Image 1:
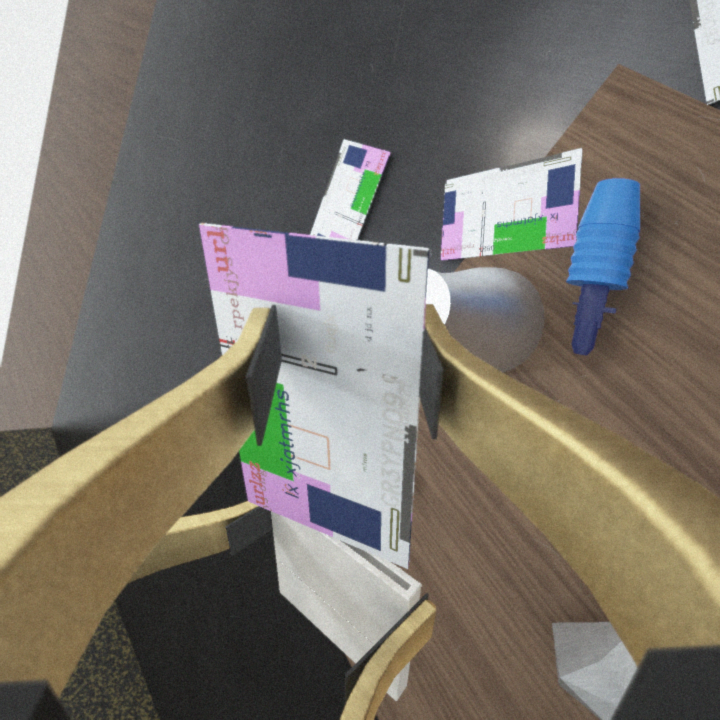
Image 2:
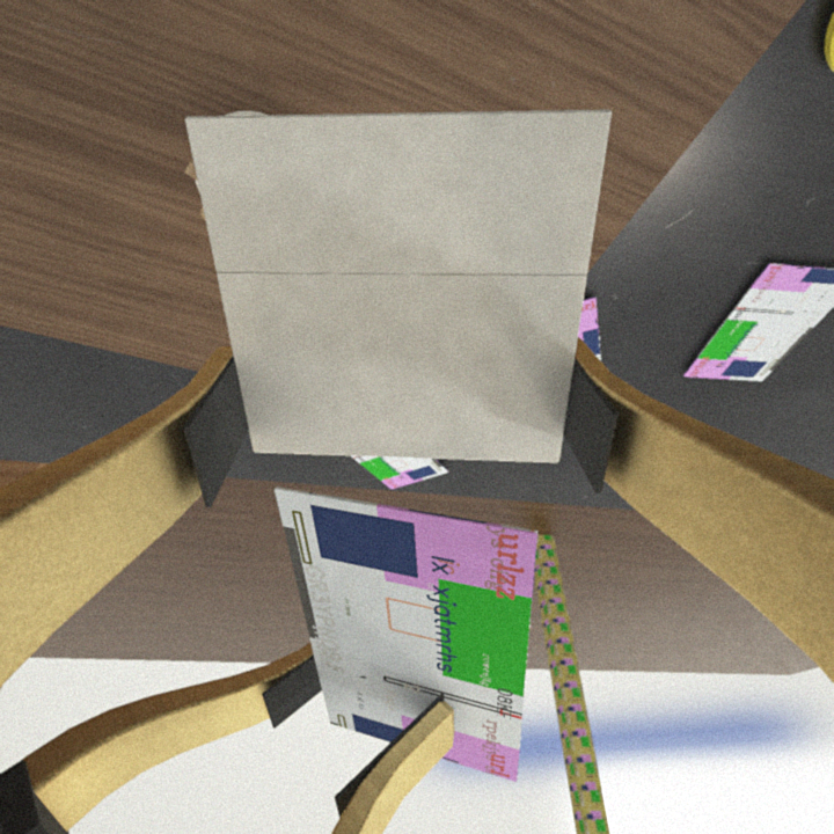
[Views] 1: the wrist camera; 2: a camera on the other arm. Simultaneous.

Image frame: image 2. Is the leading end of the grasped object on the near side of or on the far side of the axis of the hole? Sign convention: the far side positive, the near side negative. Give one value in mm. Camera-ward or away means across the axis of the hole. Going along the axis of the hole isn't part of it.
-7.4

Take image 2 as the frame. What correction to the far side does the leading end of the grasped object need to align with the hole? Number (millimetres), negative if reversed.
7.4

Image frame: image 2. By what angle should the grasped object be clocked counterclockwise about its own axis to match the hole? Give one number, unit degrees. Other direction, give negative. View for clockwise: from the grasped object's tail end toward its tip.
-13

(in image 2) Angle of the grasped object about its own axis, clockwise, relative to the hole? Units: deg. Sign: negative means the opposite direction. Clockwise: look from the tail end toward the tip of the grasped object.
-13

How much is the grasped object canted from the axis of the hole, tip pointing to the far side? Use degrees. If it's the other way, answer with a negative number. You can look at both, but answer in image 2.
0

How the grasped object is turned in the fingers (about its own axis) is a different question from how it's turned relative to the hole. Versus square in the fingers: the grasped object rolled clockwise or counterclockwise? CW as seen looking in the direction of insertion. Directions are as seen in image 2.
Clockwise

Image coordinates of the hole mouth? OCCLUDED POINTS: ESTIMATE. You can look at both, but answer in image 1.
[337, 533]

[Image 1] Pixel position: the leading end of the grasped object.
[322, 531]

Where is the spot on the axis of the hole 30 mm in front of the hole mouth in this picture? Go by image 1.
[336, 461]

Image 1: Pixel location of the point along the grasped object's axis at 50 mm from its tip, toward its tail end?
[311, 386]

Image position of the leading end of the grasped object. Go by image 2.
[396, 507]

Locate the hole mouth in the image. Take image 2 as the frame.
[404, 449]

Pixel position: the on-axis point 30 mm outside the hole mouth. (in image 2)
[407, 559]

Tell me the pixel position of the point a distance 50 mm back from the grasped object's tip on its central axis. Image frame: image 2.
[411, 668]

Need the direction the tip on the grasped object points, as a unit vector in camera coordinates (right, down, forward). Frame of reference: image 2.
[-0.05, -0.87, -0.49]

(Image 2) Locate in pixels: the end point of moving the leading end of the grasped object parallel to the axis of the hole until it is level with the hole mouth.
[394, 471]

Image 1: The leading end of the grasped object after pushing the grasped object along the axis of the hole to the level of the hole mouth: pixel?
[322, 550]
